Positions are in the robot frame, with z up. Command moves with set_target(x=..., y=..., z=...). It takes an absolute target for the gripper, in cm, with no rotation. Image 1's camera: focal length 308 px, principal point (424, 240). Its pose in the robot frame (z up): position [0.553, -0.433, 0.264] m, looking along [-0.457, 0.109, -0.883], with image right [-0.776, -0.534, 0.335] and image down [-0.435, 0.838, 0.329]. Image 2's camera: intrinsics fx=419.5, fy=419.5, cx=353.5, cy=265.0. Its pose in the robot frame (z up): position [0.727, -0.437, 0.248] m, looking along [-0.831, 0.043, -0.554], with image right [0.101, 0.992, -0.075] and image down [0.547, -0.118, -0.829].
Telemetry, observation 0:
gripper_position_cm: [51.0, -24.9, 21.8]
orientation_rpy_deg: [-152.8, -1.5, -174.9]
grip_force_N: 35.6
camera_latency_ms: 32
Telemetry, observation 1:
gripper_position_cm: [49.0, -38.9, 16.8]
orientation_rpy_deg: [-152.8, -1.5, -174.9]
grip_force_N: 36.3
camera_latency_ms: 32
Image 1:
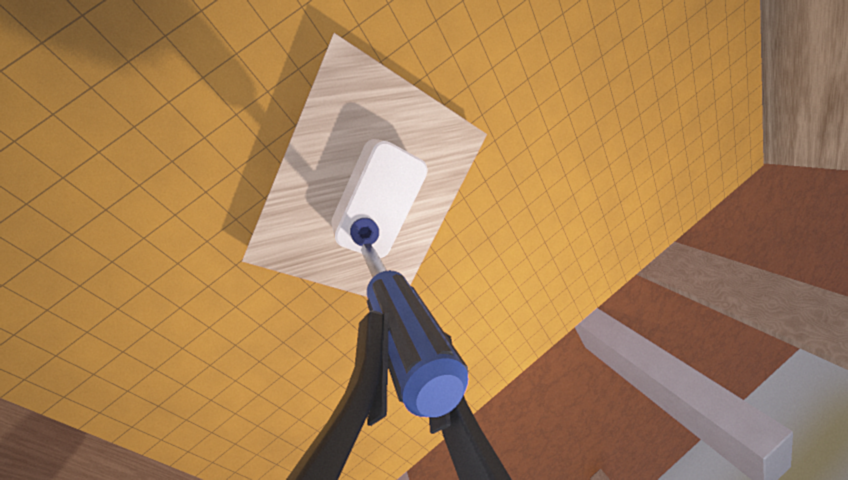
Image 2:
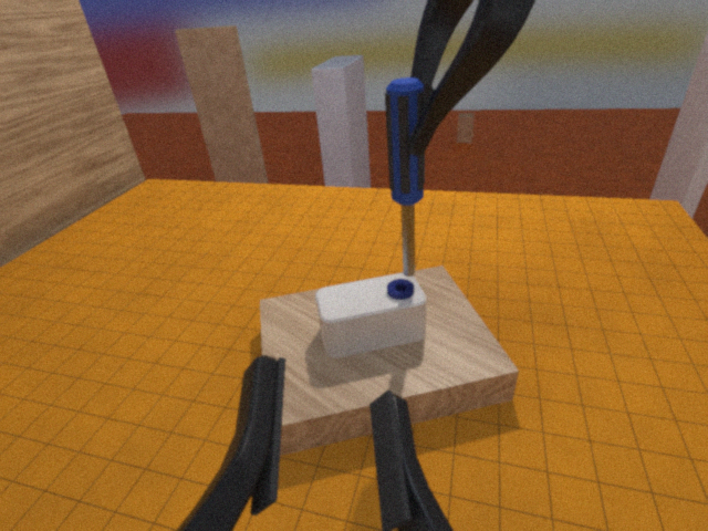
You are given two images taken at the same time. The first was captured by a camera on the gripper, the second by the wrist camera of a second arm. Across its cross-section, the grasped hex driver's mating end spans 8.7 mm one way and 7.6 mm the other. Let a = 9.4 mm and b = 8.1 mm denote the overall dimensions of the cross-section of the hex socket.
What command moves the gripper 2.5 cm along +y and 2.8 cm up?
set_target(x=49.0, y=-36.4, z=19.6)
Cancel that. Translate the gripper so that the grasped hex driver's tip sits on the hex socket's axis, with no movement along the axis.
set_target(x=49.4, y=-39.6, z=16.8)
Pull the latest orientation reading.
[-152.8, -1.5, -174.9]
